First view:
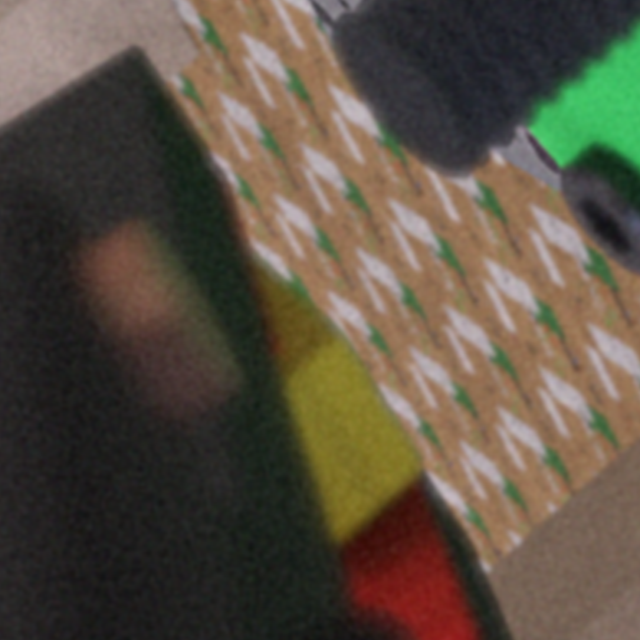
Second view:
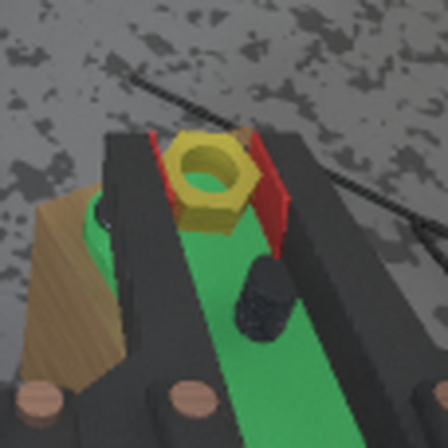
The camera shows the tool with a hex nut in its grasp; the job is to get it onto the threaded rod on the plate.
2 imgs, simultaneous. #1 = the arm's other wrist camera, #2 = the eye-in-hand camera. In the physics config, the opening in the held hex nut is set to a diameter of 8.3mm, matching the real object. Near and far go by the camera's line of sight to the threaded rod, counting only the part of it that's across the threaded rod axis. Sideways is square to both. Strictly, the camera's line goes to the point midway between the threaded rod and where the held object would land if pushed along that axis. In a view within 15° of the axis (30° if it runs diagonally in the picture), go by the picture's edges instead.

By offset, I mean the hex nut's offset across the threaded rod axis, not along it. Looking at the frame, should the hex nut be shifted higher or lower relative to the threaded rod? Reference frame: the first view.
Higher
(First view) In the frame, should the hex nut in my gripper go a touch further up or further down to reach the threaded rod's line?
up
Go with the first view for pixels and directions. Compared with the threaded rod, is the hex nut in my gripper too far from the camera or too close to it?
It's too far from the camera.
